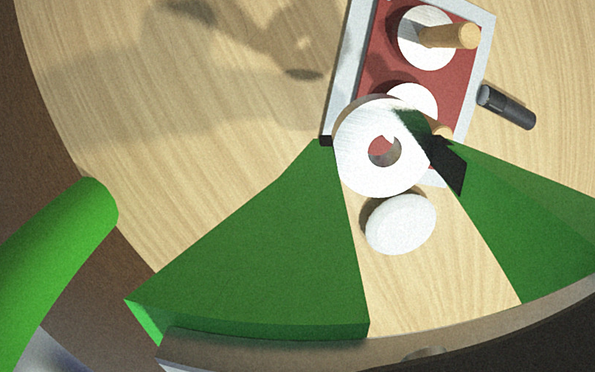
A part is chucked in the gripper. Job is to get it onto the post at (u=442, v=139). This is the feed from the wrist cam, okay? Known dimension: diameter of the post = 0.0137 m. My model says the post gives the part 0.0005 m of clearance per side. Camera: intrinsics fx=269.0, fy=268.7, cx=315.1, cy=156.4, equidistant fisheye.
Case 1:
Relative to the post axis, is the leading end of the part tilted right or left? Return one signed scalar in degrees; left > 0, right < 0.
-2
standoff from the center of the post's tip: 0.0028 m
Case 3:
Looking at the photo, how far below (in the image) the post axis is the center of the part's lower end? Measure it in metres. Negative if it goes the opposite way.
-0.0003
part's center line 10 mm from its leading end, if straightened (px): [383, 147]
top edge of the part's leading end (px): [380, 93]
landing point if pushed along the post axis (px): [376, 138]
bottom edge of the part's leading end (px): [373, 182]
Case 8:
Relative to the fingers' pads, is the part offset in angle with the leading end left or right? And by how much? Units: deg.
0°
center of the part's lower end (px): [377, 140]
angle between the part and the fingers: 0°
